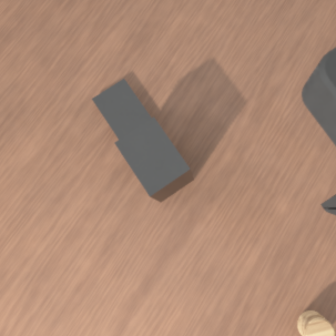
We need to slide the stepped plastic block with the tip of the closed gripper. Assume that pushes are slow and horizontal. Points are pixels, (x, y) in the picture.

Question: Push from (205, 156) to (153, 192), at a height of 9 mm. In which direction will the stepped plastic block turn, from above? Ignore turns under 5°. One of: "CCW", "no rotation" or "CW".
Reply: CW

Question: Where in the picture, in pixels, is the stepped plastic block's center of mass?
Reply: (152, 154)

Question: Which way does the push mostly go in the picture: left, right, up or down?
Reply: left
